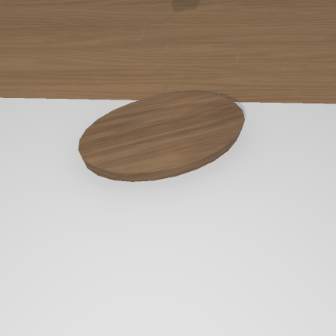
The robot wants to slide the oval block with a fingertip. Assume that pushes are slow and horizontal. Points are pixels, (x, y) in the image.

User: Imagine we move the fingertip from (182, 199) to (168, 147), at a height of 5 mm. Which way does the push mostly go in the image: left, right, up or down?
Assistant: up

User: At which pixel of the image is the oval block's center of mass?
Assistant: (162, 135)

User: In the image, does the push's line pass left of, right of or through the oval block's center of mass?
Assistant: Through it

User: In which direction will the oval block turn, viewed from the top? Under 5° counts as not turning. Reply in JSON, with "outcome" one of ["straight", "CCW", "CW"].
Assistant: {"outcome": "straight"}
